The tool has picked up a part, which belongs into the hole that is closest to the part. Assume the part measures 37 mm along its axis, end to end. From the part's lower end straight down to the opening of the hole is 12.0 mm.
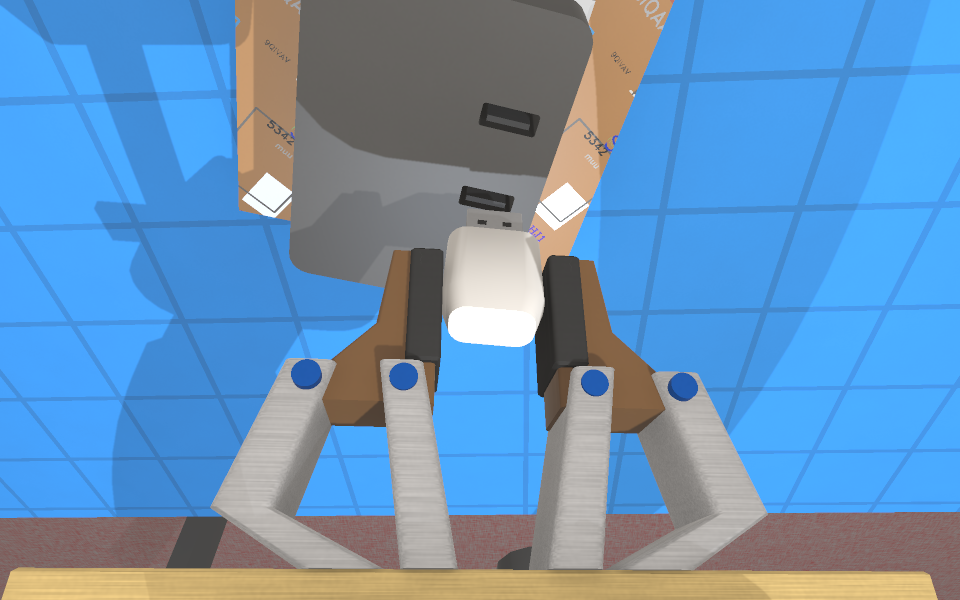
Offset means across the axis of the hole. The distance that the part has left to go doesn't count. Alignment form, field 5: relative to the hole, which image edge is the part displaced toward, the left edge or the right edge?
Right edge
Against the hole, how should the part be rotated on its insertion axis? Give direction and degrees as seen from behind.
Clockwise 8°
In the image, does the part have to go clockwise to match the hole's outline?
Yes.
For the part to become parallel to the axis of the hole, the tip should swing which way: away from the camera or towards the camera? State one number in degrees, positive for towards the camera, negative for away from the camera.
3
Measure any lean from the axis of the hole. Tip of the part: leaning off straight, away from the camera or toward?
Away
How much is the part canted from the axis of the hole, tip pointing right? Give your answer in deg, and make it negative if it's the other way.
0
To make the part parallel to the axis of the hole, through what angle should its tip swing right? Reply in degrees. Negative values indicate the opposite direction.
0
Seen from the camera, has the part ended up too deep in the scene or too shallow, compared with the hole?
Too shallow
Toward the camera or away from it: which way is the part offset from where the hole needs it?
Toward
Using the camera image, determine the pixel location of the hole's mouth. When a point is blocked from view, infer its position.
(486, 200)
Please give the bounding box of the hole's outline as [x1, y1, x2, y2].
[457, 185, 515, 215]
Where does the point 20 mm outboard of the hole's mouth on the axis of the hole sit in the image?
(485, 249)
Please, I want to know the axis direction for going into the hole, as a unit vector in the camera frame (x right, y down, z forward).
[0.02, -0.65, 0.76]
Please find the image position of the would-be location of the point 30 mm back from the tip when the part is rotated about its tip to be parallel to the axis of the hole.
(493, 308)
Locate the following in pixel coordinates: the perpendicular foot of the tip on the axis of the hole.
(485, 228)
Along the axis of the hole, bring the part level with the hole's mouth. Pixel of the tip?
(493, 191)
